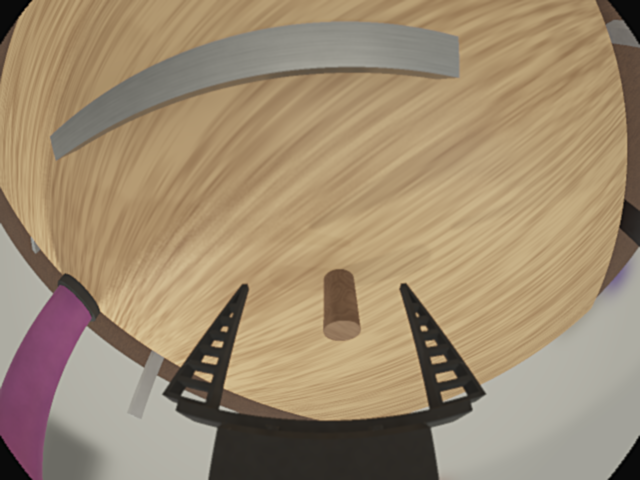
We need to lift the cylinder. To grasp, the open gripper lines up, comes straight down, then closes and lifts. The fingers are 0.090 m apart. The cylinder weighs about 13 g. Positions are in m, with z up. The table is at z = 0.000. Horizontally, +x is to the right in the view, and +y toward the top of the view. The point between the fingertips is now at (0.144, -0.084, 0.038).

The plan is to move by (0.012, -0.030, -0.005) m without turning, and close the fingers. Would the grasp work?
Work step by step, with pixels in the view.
Open fingertips: (275, 312) and (404, 310)
Their height above the table: 0.033 m
Way in: clear.
The fingers overlap it by 0.015 m from their tips.
Width at the pads: 0.023 m
Once gripped, the pads press on it head-on.
Weight: about 13 g
Center of mass: (340, 303), 0.001 m horizontally from the middle of where it's gripped
The pads can hold that.
Answer: Yes.
